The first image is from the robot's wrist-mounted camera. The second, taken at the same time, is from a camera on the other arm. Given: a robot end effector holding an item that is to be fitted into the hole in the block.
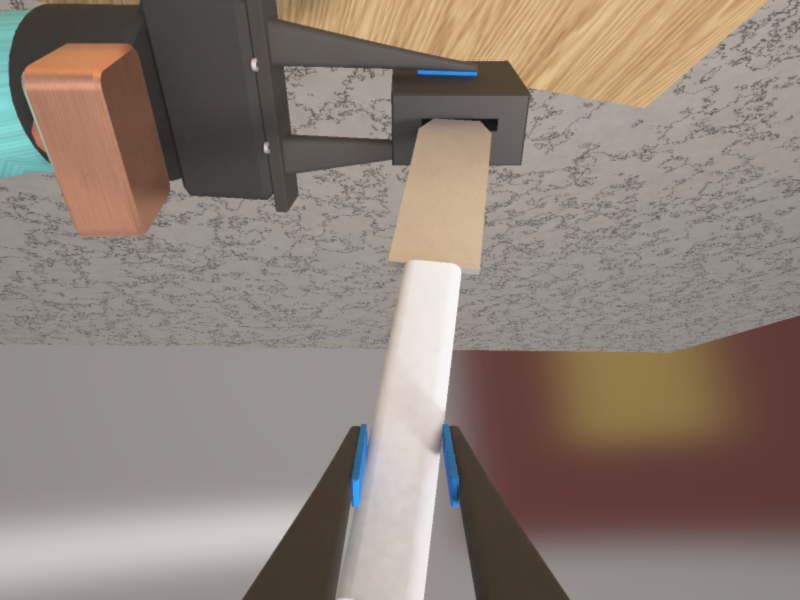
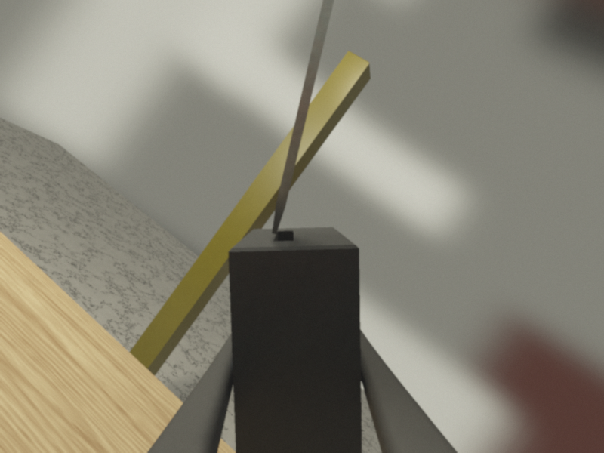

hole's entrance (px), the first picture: (459, 125)
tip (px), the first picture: (456, 121)
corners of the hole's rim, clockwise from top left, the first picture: (421, 118), (498, 118), (497, 131), (421, 131)
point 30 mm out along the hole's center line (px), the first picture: (467, 154)
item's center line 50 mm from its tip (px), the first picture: (442, 211)
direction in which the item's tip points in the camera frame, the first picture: [0.15, -0.76, 0.63]
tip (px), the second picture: (275, 226)
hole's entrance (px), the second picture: (284, 235)
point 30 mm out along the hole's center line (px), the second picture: (281, 120)
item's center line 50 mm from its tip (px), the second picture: (322, 25)
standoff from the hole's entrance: 2.6 mm
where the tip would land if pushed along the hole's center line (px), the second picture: (276, 236)
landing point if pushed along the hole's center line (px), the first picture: (456, 119)
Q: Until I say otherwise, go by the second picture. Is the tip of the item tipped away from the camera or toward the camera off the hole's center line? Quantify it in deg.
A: away, 9°
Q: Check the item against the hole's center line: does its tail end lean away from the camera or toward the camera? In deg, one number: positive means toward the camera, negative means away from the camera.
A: +9
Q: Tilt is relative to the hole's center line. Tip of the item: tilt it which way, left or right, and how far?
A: 14° to the right
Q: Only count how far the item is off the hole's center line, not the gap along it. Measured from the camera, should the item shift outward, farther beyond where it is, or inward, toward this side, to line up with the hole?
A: Outward
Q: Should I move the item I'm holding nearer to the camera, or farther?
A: I should move it farther.
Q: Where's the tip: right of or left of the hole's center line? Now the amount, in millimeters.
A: left, 2.3 mm
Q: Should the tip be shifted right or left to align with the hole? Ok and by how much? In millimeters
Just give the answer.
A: right, 2.3 mm
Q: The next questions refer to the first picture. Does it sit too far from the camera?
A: No.
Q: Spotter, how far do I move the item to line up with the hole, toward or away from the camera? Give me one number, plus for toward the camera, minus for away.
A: -2.5 mm
